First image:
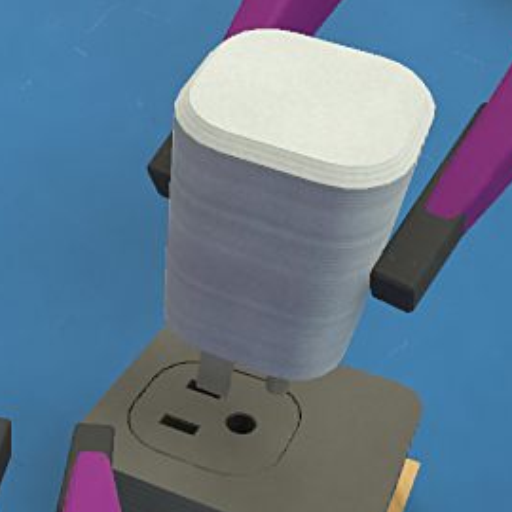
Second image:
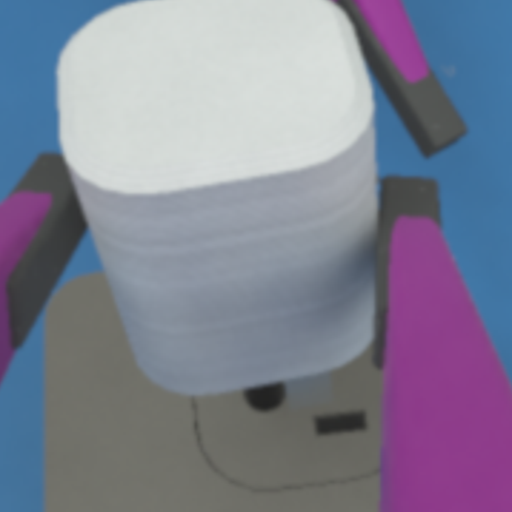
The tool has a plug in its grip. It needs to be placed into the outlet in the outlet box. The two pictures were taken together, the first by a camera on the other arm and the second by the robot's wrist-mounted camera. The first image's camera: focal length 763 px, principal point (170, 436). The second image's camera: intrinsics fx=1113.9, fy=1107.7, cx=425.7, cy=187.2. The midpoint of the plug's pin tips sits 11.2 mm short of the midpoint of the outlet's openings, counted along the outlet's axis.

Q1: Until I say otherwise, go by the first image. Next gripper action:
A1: Swing the plug's back end 2.6 degrees left and 12.0 degrees away from the camera, pivoting on its tip. Twist it 2.9 degrees clockwise, as seen from its back end. Move the plug 6.0 mm left. Then guide it straight in.
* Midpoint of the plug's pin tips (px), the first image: (248, 376)
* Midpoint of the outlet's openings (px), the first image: (214, 414)
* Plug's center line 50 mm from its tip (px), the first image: (294, 159)
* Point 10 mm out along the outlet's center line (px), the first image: (218, 377)
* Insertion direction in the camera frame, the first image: [-0.03, 0.72, 0.70]
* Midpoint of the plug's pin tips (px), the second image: (268, 373)
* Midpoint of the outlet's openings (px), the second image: (302, 388)
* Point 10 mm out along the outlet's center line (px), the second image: (306, 362)
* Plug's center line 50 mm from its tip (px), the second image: (224, 136)
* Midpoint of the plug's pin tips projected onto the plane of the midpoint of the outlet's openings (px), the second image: (266, 401)
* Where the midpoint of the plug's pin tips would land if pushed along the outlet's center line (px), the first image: (243, 418)
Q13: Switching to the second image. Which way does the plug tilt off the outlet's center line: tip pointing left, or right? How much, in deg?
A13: Right, 8.4 degrees
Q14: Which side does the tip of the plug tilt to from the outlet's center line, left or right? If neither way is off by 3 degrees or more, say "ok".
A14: Right
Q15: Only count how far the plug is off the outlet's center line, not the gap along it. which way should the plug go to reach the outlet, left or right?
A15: right
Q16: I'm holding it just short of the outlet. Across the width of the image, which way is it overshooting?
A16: To the left.
